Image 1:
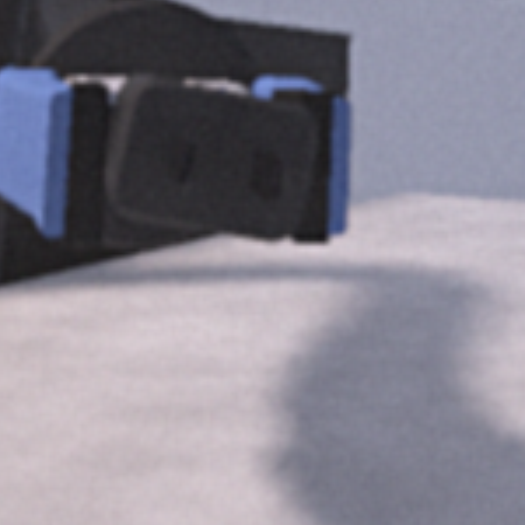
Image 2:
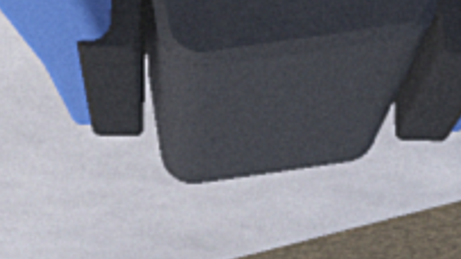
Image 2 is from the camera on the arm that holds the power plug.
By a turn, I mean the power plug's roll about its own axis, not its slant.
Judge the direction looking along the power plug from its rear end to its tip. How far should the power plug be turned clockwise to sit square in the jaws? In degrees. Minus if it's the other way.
10
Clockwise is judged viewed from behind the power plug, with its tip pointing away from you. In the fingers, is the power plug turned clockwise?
No
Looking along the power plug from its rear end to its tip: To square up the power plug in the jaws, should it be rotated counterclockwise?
No
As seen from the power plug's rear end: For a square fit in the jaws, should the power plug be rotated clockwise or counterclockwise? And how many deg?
Clockwise, 10 degrees
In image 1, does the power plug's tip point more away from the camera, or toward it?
Toward
